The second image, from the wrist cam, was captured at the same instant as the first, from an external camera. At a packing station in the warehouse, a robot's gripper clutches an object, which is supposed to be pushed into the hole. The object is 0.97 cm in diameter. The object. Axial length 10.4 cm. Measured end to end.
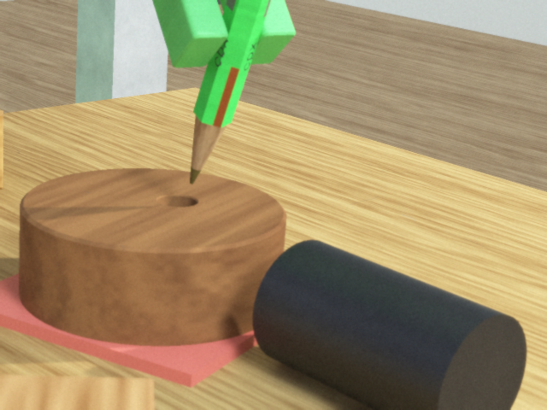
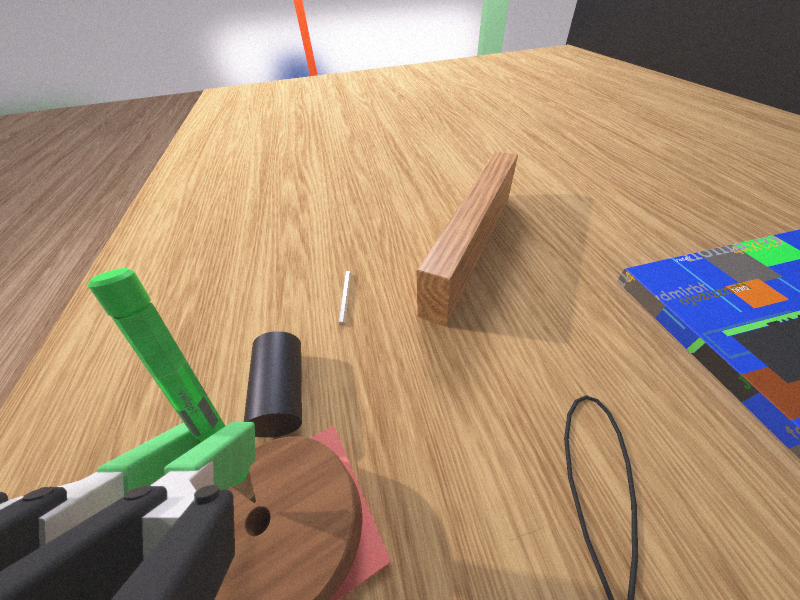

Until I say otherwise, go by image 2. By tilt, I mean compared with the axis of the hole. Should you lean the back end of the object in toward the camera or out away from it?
toward

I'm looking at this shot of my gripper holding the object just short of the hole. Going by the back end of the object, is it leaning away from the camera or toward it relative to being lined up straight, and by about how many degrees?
Away from the camera, 10°

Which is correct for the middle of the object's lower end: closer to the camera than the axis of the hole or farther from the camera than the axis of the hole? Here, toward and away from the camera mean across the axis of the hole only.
farther

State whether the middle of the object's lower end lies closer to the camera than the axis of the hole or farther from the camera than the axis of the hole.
farther
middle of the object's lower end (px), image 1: (191, 183)
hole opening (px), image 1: (177, 200)
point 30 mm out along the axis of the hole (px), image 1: (183, 85)
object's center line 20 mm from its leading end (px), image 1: (213, 114)
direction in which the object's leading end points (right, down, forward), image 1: [-0.29, 0.82, 0.49]
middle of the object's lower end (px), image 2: (254, 501)
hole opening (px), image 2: (257, 521)
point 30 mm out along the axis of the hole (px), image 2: (224, 507)
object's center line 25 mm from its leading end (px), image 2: (231, 465)
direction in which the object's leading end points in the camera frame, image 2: [0.13, 0.86, 0.49]
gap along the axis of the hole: 6.3 mm
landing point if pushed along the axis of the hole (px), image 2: (260, 504)
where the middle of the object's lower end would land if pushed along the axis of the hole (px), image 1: (190, 207)
